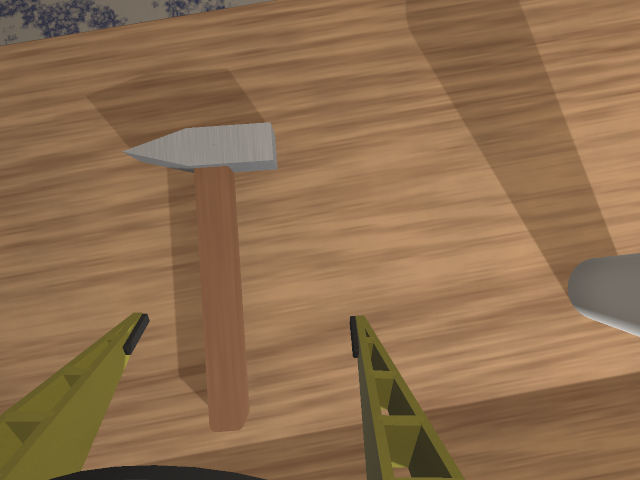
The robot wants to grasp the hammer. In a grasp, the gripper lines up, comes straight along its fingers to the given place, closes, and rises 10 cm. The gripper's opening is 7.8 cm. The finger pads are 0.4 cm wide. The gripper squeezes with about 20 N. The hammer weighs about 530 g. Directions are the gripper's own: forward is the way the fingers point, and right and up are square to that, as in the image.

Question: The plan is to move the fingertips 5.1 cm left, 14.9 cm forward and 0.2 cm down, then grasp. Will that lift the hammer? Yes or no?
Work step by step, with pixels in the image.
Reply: Open fingertips: [164, 173] and [268, 175]
Their height above the table: 1.0 cm
Way in: clear.
The fingers overlap it by 1.3 cm from their tips.
Width at the pads: 2.4 cm
Once gripped, the pads press on it about 5° from head-on.
Weight: about 530 g
Center of mass: [217, 166]
The pads can hold that.
Answer: Yes

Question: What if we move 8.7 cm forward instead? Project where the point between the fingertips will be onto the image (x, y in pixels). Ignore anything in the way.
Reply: [274, 212]

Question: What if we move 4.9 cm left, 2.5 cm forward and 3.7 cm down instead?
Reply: [167, 333]
